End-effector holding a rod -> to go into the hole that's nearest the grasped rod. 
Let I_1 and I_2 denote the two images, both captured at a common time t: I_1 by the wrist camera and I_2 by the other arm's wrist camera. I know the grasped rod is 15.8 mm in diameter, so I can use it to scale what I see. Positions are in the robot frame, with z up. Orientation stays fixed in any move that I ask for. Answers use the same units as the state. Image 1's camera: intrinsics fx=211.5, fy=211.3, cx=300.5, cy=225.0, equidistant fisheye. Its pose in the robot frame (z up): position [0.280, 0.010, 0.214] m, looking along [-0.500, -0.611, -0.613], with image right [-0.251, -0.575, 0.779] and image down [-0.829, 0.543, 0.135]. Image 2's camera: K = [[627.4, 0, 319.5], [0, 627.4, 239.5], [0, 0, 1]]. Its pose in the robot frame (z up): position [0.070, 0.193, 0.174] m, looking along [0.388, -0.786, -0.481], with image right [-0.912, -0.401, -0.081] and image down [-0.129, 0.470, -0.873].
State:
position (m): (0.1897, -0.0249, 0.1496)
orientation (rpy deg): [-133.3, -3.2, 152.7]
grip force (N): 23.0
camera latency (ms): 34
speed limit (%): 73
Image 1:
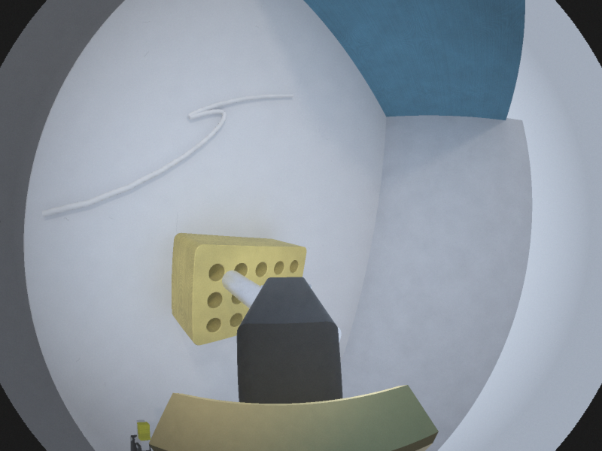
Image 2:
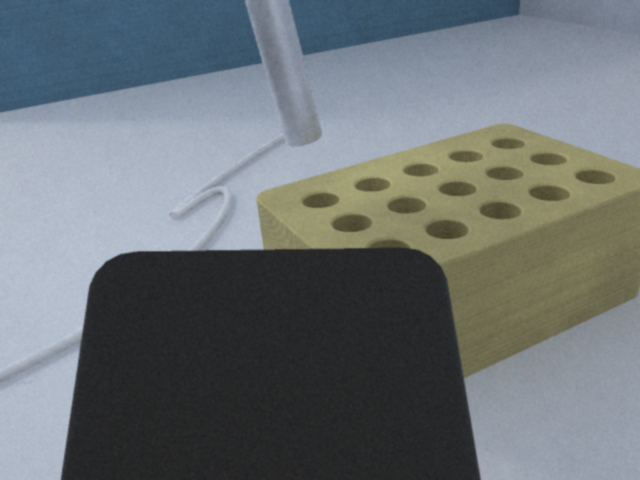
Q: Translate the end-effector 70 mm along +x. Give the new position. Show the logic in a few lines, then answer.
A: Now at (0.1897, -0.0249, 0.1496)
Move by (0.0700, 0.0000, 0.0000)
x: 0.1897 + 0.0700 = 0.2597
y: -0.0249 + 0.0000 = -0.0249
z: 0.1496 + 0.0000 = 0.1496
Answer: (0.2597, -0.0249, 0.1496)
